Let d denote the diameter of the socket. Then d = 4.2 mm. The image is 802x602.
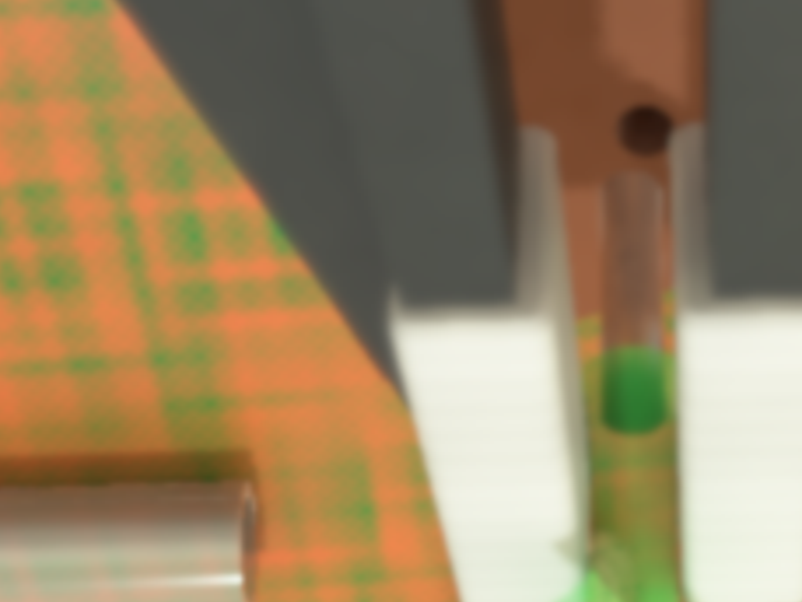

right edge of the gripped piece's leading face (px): [661, 190]
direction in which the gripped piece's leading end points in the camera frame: [-0.03, -0.85, 0.53]
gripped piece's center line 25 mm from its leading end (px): [634, 520]
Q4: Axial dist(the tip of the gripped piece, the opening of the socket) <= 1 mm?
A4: no
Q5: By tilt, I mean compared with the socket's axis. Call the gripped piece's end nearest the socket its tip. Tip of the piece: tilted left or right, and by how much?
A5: Left by 2°
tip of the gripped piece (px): [630, 190]
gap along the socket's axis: 9 mm
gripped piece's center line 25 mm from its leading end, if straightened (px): [619, 444]
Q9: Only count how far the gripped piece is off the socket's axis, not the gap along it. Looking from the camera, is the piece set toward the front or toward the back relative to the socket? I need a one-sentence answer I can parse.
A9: It is set toward the front.
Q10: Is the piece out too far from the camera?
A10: No
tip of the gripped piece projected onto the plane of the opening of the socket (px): [633, 119]
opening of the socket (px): [645, 131]
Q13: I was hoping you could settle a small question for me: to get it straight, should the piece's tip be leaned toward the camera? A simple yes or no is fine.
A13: No
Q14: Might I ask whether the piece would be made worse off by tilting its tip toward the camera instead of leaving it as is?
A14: Yes
